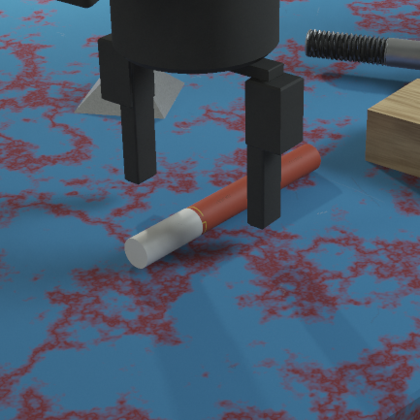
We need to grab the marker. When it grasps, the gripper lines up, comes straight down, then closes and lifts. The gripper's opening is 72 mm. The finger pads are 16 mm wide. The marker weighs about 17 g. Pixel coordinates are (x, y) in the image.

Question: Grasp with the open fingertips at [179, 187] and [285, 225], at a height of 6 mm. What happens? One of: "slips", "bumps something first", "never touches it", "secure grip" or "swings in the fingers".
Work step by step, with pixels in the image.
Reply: Way in: clear.
The fingers overlap it by 10 mm from their tips.
Width at the pads: 16 mm
Once gripped, the pads press on it head-on.
Weight: about 17 g
Center of mass: [229, 201], 1 mm horizontally from the middle of where it's gripped
The pads can hold that.
Answer: secure grip
